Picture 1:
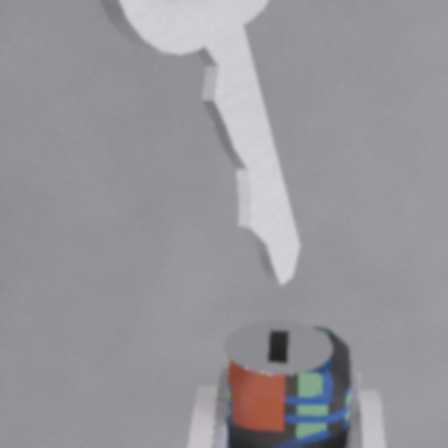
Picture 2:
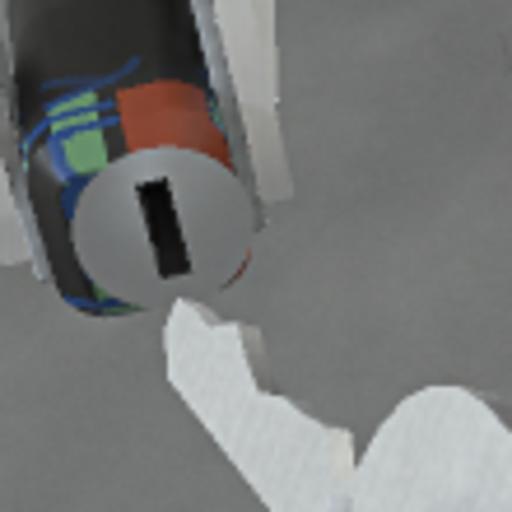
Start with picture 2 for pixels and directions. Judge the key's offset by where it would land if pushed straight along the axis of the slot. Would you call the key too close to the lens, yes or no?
No
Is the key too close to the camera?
No.
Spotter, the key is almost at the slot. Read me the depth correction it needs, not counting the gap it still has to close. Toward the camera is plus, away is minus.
+3 mm
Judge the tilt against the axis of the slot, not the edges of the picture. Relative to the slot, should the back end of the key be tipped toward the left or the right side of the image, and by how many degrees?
Toward the left side, 15 degrees
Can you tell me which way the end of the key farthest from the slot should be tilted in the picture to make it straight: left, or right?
Left
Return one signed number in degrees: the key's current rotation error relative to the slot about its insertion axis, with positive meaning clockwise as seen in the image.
36
